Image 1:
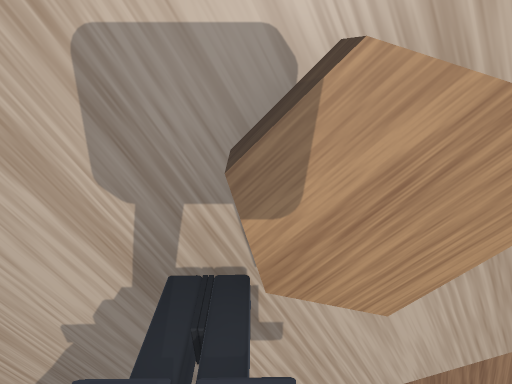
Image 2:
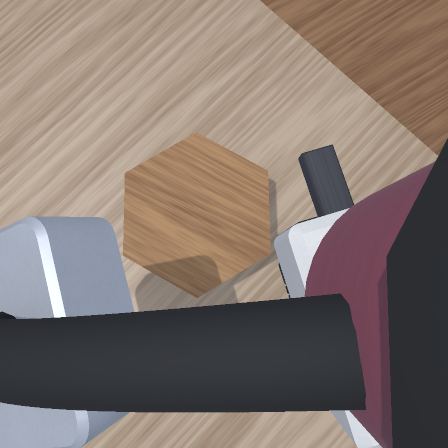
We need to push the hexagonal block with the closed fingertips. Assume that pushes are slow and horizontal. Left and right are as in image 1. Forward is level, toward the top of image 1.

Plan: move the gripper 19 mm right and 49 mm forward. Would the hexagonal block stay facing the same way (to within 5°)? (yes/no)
no

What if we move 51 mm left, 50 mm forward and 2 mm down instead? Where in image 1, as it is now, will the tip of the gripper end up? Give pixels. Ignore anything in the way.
[20, 158]

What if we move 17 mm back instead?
[213, 323]
